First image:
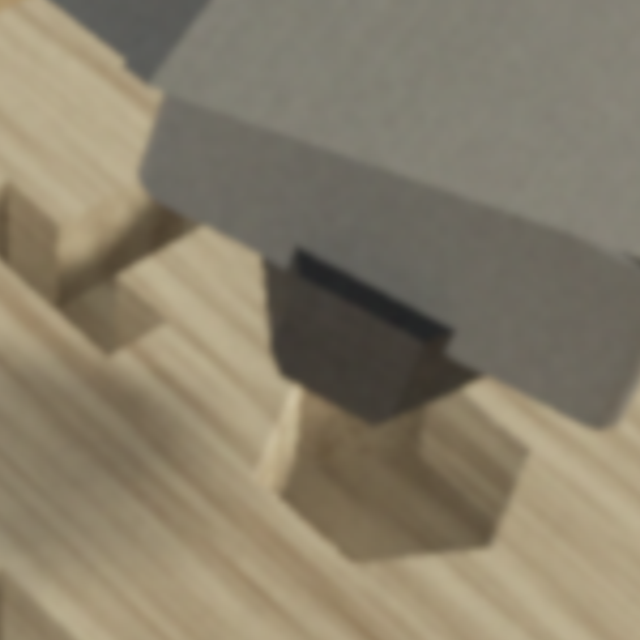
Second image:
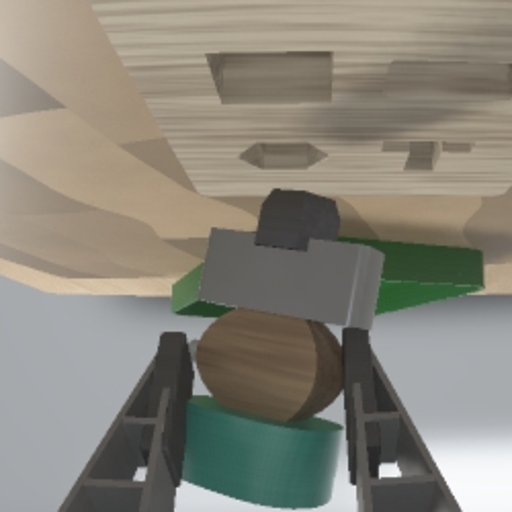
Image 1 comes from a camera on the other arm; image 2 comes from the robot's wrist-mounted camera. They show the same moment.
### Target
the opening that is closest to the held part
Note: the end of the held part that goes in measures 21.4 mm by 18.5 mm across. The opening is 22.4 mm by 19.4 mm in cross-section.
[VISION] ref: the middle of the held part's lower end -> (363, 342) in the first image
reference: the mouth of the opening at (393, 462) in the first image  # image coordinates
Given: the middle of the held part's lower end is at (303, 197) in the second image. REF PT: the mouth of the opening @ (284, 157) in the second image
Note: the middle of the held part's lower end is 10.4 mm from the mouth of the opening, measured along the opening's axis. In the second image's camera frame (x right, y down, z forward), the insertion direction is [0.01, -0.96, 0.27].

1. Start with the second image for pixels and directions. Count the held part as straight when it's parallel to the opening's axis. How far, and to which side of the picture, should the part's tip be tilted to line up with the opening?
10° to the left
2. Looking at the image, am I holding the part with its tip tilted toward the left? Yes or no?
No
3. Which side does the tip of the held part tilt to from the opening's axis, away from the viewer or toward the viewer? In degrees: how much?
toward, 5°
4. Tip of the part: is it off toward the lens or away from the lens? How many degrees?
Toward the lens, 5°
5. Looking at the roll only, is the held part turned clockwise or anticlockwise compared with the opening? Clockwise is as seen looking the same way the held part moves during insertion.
anticlockwise
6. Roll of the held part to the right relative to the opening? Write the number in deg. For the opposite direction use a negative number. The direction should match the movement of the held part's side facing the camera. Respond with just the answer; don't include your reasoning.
-24
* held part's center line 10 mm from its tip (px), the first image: (396, 263)
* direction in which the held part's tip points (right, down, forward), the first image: [-0.22, 0.62, 0.75]
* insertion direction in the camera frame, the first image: [-0.05, 0.70, 0.71]
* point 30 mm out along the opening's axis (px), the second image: (282, 279)
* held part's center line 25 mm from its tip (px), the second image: (283, 300)
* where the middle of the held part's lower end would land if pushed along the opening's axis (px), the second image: (303, 156)
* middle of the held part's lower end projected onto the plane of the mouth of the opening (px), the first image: (352, 430)
